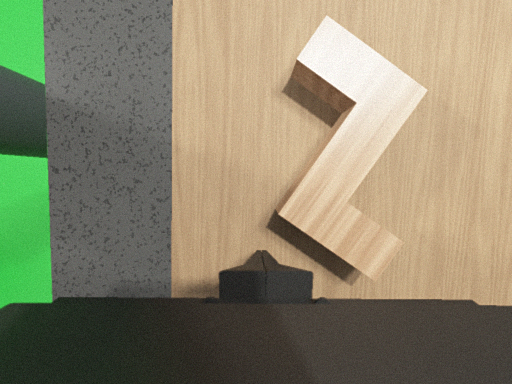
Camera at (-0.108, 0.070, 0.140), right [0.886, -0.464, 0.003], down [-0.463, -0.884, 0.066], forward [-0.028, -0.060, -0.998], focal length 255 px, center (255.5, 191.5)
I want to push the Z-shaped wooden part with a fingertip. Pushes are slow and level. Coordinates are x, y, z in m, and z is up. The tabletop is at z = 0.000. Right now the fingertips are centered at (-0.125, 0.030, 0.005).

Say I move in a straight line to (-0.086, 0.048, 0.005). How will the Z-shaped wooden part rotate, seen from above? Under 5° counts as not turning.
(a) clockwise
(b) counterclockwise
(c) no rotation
c
